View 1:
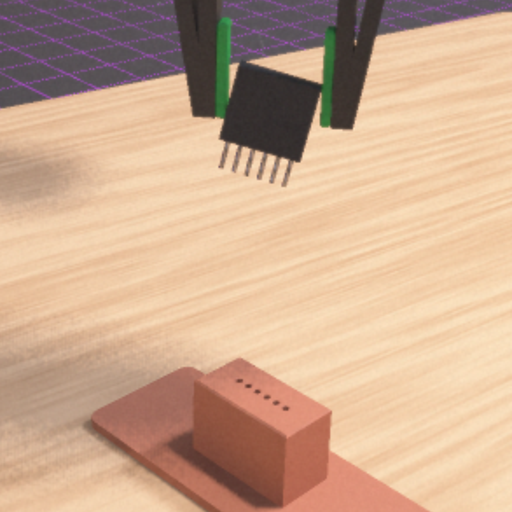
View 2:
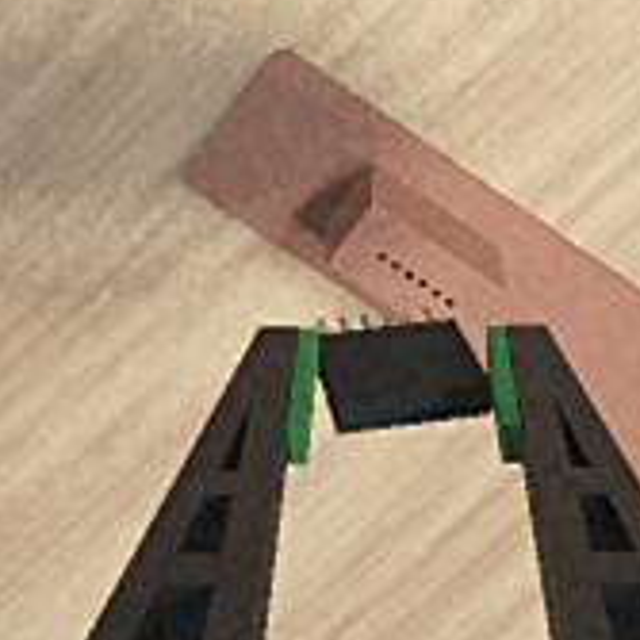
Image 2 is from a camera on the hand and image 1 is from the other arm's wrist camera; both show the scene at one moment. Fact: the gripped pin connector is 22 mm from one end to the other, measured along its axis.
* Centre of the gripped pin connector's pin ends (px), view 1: (252, 177)
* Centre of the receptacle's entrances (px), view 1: (261, 394)
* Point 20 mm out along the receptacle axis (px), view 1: (265, 304)
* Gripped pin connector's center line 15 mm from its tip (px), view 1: (272, 106)
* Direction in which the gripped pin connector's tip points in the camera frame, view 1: [-0.27, 0.90, 0.34]
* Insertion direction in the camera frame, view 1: [-0.06, 0.92, 0.39]
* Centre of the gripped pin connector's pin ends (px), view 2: (373, 315)
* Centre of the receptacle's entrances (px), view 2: (415, 280)
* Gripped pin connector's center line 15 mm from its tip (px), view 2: (401, 378)
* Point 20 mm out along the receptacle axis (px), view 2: (418, 349)
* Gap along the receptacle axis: 39 mm
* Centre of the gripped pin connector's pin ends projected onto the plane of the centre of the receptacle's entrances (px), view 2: (377, 184)
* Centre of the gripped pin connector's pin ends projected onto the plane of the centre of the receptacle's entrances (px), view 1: (246, 348)

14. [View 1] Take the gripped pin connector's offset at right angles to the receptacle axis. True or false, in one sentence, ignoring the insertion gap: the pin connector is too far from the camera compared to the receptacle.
True, it is too far from the camera.

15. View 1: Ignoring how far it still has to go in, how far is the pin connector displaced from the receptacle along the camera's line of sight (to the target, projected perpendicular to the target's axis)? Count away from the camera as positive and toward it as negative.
+16 mm

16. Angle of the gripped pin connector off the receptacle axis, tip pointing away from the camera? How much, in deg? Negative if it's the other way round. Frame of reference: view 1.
-1

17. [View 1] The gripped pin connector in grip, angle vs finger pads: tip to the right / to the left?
Left

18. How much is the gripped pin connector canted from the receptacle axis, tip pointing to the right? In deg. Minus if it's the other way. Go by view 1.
-12

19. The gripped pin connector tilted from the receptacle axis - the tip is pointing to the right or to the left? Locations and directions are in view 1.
Left

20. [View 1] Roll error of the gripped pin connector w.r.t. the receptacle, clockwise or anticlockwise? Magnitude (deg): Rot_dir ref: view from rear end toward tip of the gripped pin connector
37° anticlockwise
